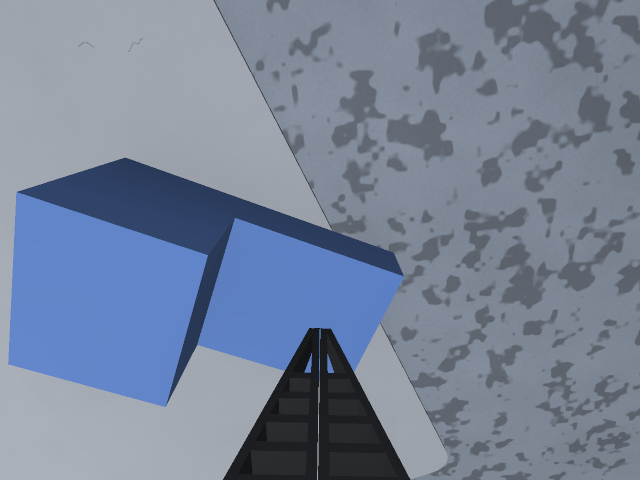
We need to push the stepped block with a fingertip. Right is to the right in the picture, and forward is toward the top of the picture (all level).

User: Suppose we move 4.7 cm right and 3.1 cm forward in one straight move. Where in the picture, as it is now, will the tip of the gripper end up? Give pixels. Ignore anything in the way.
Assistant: [492, 243]

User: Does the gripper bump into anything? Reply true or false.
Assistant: false

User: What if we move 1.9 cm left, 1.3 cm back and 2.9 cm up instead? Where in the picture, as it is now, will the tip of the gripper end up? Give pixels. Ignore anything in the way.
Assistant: [239, 453]

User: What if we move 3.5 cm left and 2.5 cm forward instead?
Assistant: [196, 261]

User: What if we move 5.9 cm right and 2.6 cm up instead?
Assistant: [567, 407]

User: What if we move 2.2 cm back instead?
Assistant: [319, 390]
